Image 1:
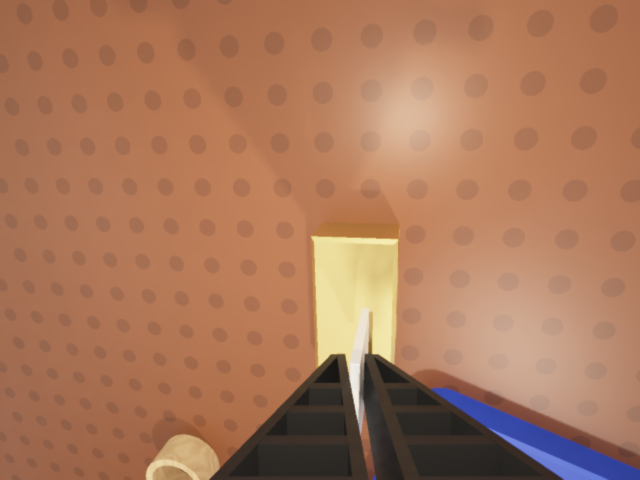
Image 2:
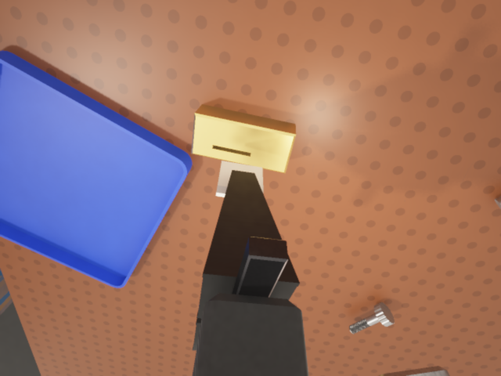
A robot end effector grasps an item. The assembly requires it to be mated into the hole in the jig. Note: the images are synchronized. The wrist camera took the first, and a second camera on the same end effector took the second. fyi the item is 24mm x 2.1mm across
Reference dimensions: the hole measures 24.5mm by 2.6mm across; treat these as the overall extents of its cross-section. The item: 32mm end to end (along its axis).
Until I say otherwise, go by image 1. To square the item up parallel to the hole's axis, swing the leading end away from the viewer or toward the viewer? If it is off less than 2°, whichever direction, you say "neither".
Toward

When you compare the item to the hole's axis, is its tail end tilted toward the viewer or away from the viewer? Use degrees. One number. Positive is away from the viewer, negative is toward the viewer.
-6

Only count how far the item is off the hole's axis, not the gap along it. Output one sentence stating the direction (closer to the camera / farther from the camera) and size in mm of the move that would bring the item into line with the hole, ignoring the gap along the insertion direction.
Move it 8.7 mm farther from the camera.

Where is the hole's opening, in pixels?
(368, 344)

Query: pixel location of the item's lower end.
(364, 347)

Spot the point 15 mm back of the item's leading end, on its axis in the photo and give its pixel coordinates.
(360, 374)

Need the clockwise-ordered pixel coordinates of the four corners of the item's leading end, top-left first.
(361, 307), (369, 308), (366, 385), (359, 384)

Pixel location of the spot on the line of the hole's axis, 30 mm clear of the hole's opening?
(357, 406)

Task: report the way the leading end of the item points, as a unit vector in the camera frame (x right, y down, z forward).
[0.18, -0.19, 0.96]

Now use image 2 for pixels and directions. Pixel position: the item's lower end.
(241, 165)

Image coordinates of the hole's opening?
(231, 150)

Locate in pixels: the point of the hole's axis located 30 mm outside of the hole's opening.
(222, 173)

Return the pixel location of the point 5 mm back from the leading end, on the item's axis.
(241, 169)

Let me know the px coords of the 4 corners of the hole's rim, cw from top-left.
(212, 144), (251, 152), (250, 156), (212, 148)

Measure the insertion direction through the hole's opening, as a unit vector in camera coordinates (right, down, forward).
[0.11, -0.52, 0.85]

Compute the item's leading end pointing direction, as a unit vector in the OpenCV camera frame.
[0.01, -0.57, 0.82]

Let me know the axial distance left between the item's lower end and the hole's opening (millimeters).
15.7 mm

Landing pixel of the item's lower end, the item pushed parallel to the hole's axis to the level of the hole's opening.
(245, 154)

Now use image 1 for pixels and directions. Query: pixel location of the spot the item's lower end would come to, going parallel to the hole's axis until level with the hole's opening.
(369, 320)
